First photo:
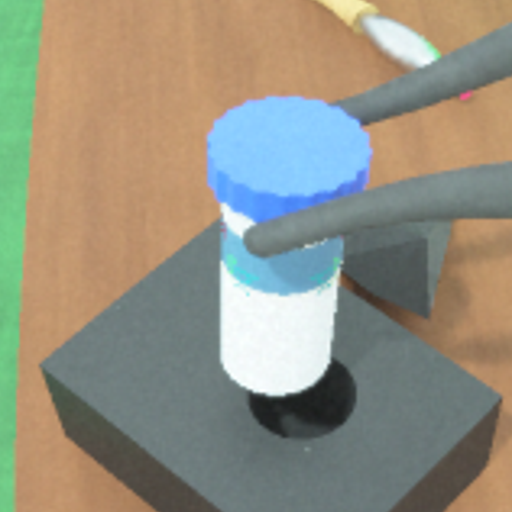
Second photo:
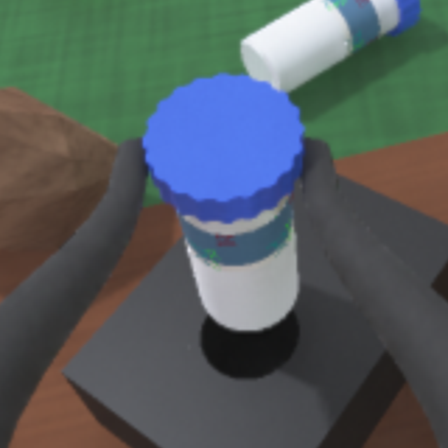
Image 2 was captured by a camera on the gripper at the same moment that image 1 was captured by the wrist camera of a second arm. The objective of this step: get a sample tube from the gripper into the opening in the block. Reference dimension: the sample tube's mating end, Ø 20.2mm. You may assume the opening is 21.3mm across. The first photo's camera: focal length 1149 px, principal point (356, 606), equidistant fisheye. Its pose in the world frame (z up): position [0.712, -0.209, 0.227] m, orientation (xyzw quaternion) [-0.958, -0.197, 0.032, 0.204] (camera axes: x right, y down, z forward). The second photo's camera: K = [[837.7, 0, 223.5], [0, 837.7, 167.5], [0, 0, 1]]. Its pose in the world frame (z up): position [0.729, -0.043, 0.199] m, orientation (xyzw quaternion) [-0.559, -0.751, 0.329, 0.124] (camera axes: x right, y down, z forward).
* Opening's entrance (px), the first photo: (302, 393)
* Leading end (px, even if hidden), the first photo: (275, 356)
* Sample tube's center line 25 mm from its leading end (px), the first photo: (281, 262)
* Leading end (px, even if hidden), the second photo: (249, 287)
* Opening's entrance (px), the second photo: (249, 333)
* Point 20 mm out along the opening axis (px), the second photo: (232, 283)
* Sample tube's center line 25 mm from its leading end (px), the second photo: (238, 223)
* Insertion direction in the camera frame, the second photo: [0.18, 0.63, 0.75]
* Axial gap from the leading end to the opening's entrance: 9.9 mm
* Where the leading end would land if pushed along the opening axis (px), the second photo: (256, 311)
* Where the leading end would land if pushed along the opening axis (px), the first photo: (277, 385)
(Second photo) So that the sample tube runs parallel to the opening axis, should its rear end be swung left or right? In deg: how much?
3.3 degrees left
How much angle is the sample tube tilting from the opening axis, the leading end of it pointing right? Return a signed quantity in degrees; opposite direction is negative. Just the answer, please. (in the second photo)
-3.3
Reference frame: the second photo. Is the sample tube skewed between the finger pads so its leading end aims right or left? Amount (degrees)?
6.0 degrees right
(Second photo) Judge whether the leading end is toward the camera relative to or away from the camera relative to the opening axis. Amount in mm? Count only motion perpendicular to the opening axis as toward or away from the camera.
4.4 mm away
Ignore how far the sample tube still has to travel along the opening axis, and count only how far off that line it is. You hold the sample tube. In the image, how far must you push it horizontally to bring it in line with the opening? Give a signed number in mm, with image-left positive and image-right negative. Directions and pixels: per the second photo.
+2.8 mm
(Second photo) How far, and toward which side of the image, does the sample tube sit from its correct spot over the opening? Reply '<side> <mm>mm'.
right 2.8mm
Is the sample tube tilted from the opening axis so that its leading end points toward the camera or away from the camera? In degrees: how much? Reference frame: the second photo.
5.2 degrees away
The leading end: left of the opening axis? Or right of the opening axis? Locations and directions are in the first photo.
Left
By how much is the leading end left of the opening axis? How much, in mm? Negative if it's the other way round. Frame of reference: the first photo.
4.8
